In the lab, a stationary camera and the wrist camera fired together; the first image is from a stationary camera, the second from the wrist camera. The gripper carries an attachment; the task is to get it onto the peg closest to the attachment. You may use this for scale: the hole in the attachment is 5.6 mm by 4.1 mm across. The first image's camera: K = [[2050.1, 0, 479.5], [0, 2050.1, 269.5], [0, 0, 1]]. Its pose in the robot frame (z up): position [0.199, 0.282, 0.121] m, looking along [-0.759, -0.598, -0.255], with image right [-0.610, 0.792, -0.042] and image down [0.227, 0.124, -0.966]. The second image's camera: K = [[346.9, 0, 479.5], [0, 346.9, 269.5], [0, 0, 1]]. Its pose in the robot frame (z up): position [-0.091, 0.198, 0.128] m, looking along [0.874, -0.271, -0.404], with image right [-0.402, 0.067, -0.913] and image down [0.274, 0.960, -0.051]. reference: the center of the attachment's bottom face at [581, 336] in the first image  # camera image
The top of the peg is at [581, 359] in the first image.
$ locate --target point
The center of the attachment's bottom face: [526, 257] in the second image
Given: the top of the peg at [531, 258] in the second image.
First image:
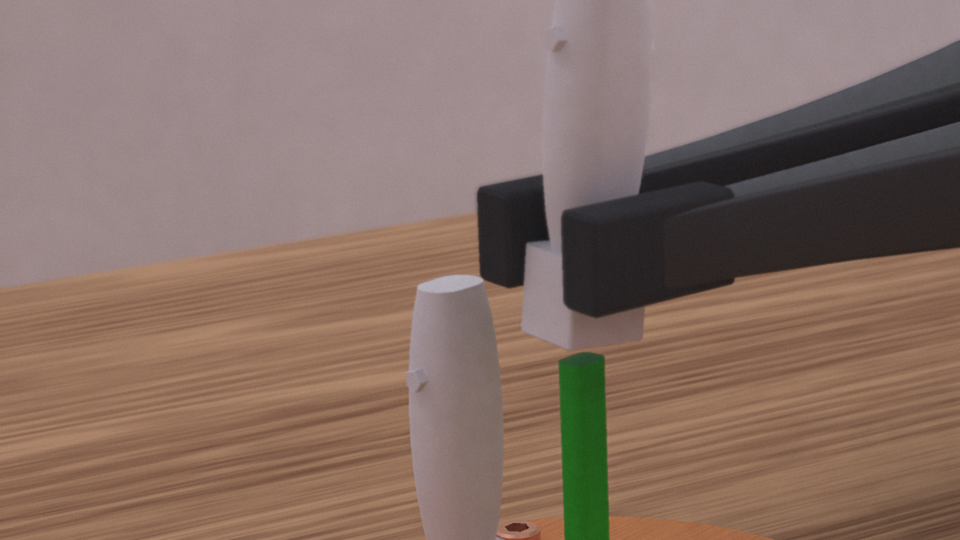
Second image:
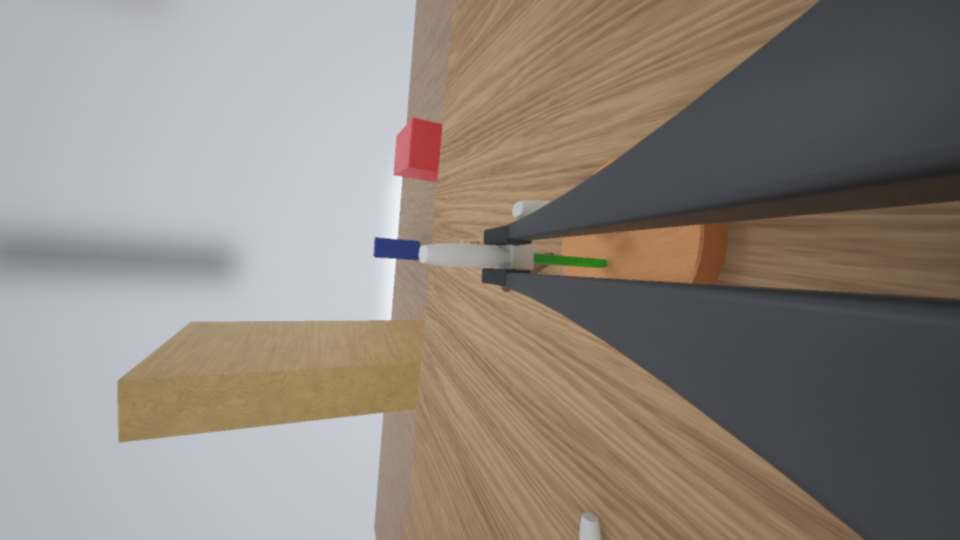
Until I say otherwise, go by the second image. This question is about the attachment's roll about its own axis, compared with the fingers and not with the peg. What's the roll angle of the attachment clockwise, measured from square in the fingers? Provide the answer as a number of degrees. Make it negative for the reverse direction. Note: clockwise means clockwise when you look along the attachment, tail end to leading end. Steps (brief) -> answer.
Across its leading end, its midline runs from [525, 269] to [526, 246]
Square in the fingers, that would run from [525, 269] to [526, 246]
So it's rolled about 0°
Answer: 0
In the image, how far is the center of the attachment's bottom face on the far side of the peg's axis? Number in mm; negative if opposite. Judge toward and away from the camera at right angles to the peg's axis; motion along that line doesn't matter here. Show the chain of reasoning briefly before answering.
The second image: leading end at [526, 257], peg at [531, 258]
The first image: leading end at [581, 336], peg at [581, 359]
Let g be the gap along the axis, d the offset away from the second image's camera, and s the offset downward in the second image
s ≈ 0.0 mm
In the second image it looks 2.1 mm out along the axis: 0.85 g + 0.53 d = 2.1
In the first image it looks 0.1 mm across the axis (right is positive): -0.82 d + 0.57 s = 0.1
Solving: g = 2.5 mm, d = -0.1 mm
Answer: -0.1
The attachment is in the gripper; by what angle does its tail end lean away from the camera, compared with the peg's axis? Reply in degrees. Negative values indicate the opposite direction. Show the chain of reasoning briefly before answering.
If it were straight, the attachment would be seen about 59° from end-on
It's seen about 53° from end-on
Its tail end leans 59 - 53 = 6° toward the camera, so its leading end points away from the camera
Answer: -6
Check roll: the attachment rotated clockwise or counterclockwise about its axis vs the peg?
clockwise
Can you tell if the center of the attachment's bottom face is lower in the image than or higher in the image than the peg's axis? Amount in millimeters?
0.0 mm
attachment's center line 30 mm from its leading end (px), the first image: [599, 67]
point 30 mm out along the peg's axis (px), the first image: [573, 91]
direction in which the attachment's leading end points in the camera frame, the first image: [-0.05, 0.97, 0.23]
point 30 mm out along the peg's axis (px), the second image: [462, 253]
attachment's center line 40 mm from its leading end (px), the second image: [432, 254]
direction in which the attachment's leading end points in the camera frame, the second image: [0.87, 0.01, 0.49]
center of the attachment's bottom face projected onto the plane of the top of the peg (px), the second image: [531, 258]
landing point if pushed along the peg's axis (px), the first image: [582, 358]
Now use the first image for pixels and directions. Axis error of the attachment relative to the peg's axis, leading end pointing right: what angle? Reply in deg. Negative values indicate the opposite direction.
-5
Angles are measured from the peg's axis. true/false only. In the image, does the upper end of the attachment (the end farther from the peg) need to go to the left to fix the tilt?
true
